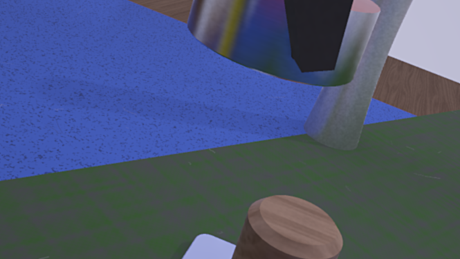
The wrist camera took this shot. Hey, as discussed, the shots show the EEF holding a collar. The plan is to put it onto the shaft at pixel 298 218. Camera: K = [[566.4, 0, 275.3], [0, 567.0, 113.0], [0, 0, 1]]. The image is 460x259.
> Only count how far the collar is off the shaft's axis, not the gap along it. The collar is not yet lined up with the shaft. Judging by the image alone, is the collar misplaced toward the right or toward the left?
Toward the left

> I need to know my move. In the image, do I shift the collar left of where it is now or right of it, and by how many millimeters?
Right of it, 16.9 mm

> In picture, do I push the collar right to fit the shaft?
Yes

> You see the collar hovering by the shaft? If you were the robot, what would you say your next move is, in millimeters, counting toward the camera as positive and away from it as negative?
+1.6 mm
